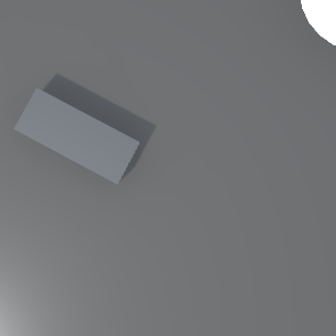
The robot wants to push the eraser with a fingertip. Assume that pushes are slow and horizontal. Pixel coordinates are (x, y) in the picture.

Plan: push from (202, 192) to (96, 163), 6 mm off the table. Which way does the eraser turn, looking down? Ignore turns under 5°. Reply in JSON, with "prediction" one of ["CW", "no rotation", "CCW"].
{"prediction": "CW"}
